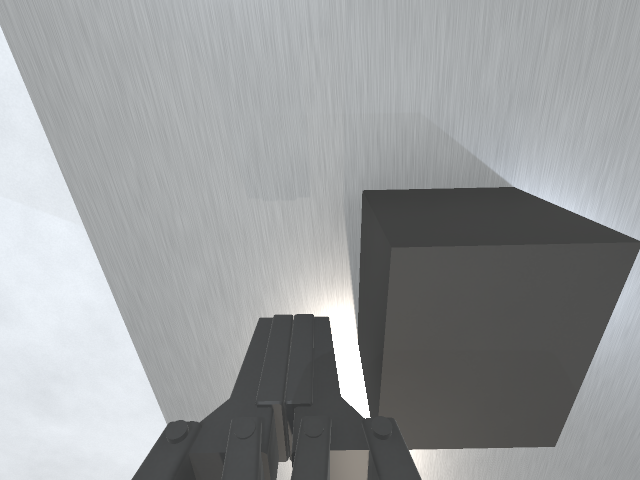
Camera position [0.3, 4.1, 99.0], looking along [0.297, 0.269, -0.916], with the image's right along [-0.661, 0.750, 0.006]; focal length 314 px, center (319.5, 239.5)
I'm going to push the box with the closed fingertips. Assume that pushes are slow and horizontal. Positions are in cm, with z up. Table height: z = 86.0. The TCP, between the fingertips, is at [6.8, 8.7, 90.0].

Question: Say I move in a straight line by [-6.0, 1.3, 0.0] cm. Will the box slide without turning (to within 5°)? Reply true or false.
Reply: false
